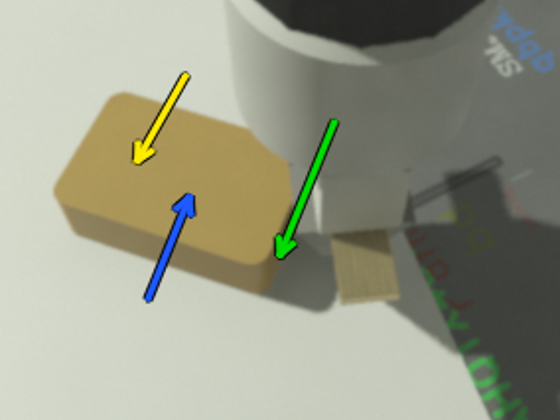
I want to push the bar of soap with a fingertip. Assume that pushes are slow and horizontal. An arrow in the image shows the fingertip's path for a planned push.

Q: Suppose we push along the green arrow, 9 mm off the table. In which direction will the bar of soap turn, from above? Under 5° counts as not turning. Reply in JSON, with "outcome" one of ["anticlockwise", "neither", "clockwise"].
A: {"outcome": "clockwise"}

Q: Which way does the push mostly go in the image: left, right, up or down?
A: down

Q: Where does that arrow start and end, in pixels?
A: From [334, 122] to [280, 255]
